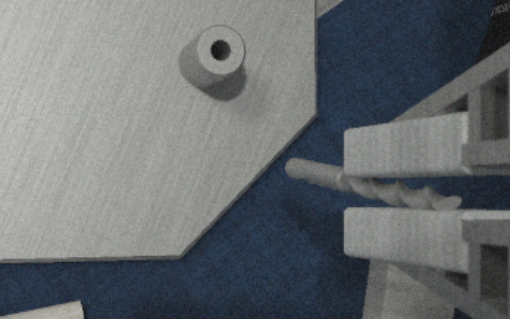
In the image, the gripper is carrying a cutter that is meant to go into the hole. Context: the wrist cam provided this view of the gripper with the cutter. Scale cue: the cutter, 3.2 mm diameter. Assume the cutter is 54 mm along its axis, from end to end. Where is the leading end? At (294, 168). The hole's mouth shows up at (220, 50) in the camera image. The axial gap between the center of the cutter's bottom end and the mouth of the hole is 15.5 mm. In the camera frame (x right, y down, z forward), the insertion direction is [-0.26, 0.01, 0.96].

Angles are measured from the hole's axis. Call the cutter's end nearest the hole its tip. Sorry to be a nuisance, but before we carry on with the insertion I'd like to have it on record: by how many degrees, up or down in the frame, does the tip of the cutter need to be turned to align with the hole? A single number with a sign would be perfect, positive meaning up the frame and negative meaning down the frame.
-6°

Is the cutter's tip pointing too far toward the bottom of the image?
No

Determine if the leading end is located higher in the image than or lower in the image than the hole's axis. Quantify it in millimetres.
20.2 mm lower

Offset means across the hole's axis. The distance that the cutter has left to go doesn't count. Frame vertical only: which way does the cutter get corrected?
Toward the top

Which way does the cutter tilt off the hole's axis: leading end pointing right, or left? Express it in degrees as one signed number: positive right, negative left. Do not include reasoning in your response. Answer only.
-1

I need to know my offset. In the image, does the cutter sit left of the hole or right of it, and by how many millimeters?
Right of it, 8.3 mm

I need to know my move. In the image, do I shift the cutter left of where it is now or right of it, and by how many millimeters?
Left of it, 8.3 mm
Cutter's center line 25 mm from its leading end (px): (350, 181)
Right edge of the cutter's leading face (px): (304, 168)
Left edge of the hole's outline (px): (210, 50)
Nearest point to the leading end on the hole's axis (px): (242, 35)
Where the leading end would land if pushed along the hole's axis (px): (268, 171)
